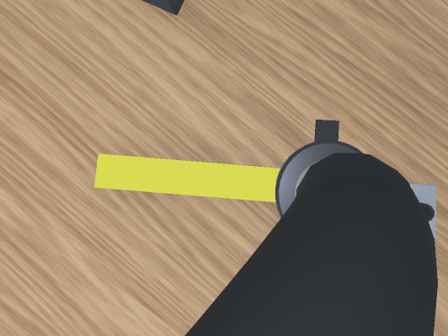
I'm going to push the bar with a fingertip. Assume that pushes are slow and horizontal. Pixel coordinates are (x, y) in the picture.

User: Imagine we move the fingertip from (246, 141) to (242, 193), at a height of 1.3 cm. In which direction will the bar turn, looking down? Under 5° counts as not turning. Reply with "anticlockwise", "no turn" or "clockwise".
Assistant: clockwise
